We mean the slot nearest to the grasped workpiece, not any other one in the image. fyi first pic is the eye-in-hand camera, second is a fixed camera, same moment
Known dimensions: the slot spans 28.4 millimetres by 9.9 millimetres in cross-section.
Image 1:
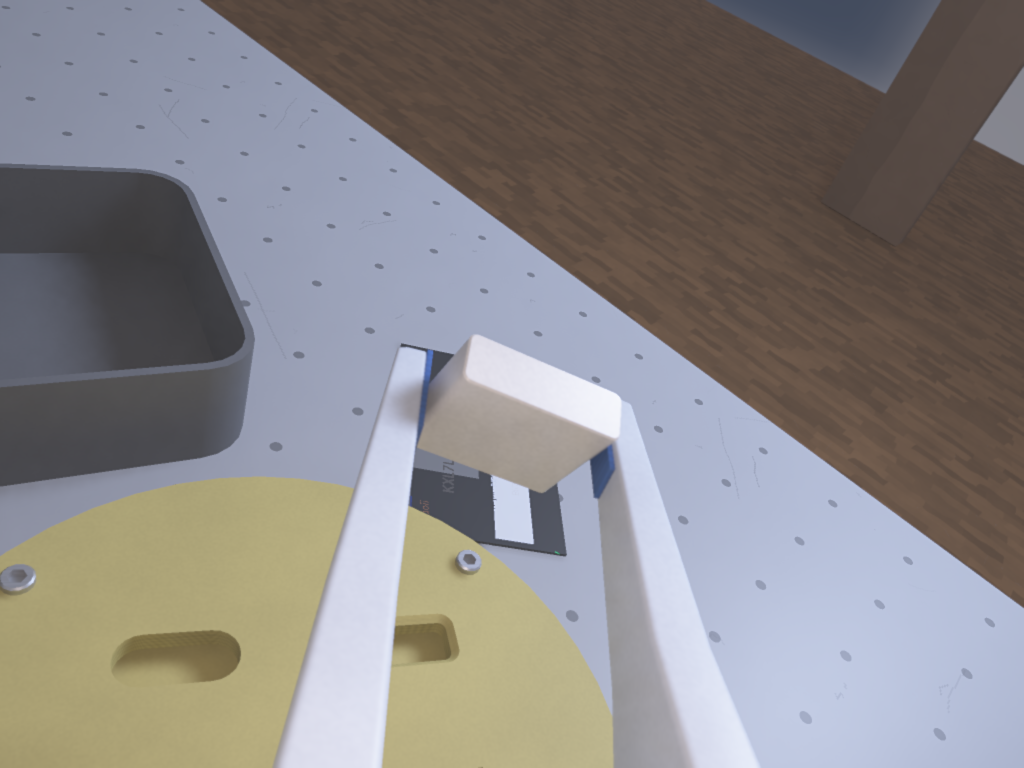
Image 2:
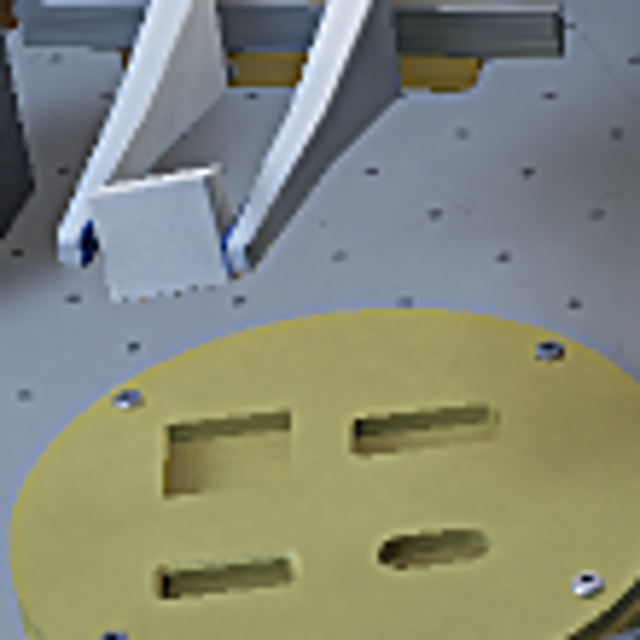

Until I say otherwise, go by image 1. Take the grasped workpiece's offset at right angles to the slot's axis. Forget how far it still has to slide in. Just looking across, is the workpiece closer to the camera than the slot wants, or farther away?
closer
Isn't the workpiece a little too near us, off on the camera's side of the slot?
Yes
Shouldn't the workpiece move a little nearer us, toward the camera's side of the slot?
No
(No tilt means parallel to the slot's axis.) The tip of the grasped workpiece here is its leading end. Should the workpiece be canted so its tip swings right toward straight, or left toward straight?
Right
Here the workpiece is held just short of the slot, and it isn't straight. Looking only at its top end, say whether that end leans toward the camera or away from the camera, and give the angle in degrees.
Toward the camera, 14.6°
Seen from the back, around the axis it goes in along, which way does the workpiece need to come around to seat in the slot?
Counterclockwise
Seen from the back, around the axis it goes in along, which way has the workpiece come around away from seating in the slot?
Clockwise
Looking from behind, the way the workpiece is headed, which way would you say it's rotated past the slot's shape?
Clockwise.
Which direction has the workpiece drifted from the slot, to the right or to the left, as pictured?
It has drifted to the right.
